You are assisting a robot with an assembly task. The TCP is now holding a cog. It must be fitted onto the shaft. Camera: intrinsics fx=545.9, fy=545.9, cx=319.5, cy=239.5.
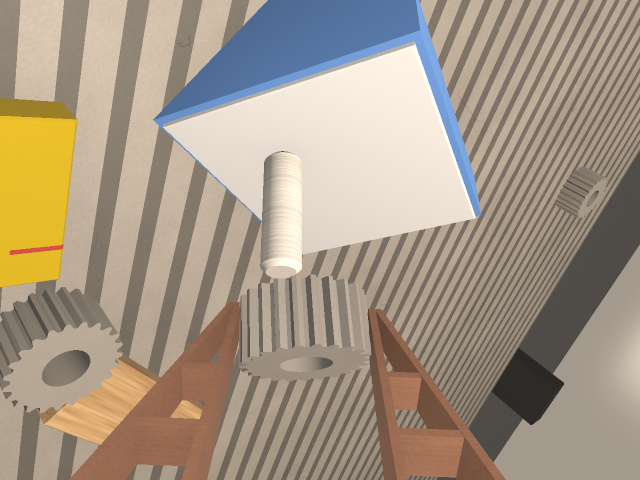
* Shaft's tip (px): x=281, y=272
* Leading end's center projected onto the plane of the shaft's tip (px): x=302, y=273

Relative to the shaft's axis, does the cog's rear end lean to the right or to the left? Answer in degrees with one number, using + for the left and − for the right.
-3

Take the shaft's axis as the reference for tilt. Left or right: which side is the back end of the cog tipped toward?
Right
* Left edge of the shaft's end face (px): x=265, y=272
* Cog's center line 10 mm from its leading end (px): x=304, y=337
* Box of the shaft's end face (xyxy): [265, 265, 296, 278]
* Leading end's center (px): x=302, y=300
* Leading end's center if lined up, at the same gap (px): x=280, y=300
